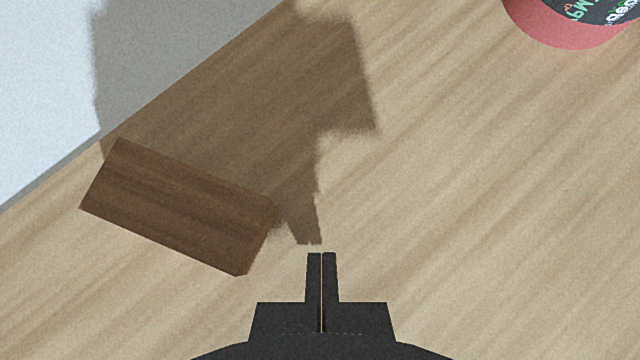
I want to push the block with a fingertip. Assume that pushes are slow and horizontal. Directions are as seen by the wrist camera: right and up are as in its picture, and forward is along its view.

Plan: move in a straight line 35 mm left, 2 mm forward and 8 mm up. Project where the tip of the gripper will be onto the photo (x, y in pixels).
(215, 237)

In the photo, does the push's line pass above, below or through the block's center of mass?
Below it

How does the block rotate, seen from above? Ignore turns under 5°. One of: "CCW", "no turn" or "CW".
CW
